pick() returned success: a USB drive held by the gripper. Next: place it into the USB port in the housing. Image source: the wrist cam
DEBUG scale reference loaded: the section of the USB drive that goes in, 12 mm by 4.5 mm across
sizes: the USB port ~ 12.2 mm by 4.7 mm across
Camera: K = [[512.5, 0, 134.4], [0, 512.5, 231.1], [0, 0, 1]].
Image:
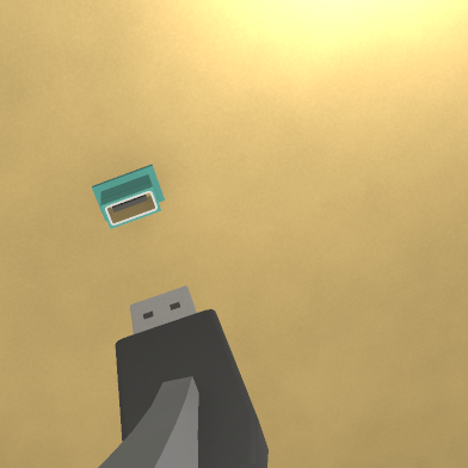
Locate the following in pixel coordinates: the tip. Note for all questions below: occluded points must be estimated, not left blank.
(161, 303)
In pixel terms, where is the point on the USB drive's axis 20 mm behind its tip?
(177, 370)
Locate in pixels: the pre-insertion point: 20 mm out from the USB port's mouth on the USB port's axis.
(136, 235)
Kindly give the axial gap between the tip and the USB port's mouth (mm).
40.3 mm
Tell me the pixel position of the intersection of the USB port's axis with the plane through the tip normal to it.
(143, 274)
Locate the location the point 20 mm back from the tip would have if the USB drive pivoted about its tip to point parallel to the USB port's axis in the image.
(175, 363)
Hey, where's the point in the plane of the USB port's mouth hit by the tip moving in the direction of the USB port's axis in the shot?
(144, 230)
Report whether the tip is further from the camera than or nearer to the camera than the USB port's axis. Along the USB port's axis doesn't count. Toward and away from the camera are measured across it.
further
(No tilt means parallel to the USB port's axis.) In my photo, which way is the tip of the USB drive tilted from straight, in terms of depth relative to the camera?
Toward the camera
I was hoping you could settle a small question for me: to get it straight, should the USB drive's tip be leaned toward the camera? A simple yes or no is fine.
No
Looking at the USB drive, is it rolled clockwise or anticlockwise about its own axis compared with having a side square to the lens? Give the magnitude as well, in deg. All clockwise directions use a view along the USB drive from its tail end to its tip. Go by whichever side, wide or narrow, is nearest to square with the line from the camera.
anticlockwise, 7 degrees
